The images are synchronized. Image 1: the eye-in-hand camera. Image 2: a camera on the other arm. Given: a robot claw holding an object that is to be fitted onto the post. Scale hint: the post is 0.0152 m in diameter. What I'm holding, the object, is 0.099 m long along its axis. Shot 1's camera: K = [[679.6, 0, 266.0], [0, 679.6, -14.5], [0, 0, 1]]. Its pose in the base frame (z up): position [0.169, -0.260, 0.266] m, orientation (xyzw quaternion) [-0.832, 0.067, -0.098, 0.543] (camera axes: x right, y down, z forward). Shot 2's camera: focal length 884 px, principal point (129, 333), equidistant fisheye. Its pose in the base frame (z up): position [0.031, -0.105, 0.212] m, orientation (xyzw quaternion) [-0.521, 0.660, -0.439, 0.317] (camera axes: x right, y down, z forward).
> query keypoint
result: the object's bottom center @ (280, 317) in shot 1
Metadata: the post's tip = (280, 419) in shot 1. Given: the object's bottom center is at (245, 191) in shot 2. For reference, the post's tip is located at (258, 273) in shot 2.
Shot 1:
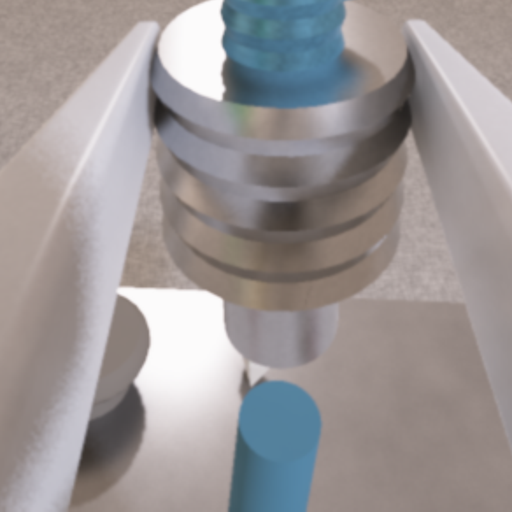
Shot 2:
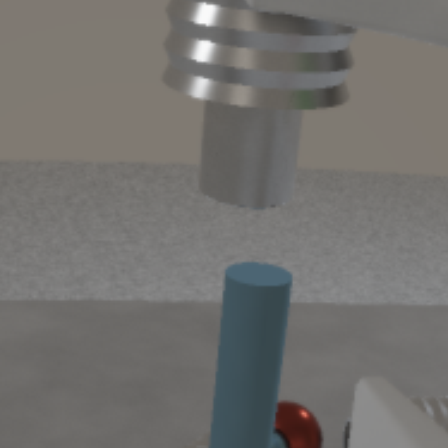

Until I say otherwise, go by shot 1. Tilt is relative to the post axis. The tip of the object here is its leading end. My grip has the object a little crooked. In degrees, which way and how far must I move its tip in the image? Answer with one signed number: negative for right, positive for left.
5°

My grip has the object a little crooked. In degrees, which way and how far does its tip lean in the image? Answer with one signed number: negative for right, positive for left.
-5°

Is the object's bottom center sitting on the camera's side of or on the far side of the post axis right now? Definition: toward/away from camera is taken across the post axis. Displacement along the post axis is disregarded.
Far side

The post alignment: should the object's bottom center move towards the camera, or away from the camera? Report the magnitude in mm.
Towards, 4.7 mm

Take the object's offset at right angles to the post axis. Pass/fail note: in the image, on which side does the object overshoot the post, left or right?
Left

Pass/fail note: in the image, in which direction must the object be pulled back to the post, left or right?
Right
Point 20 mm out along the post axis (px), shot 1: (291, 341)
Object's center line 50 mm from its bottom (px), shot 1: (282, 73)
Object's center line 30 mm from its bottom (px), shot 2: (258, 54)
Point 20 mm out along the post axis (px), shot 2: (267, 187)
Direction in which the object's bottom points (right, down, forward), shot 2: [-0.04, 0.87, 0.49]
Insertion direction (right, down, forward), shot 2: [-0.04, 0.91, 0.41]
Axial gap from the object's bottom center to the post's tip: 19.5 mm
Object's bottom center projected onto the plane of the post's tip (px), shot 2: (238, 276)
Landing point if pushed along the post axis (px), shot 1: (270, 392)
